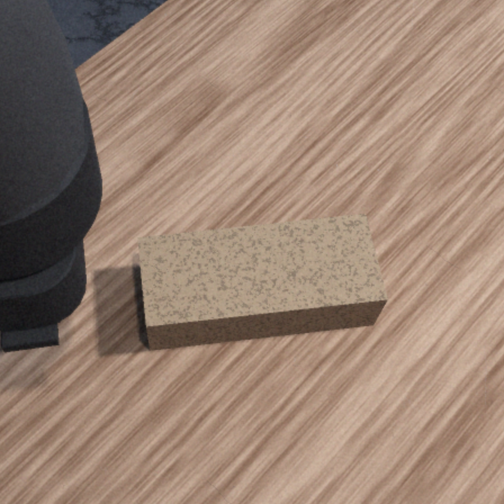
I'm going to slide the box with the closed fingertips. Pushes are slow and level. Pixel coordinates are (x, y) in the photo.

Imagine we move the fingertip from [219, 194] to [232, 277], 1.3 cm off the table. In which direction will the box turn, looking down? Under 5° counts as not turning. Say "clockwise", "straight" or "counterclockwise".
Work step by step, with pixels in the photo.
In the photo, it goes mostly down.
The center of mass is at [257, 282].
The push's line passes left of the center of mass.
Pushing down, left of the center of mass, turns it counterclockwise.
Answer: counterclockwise
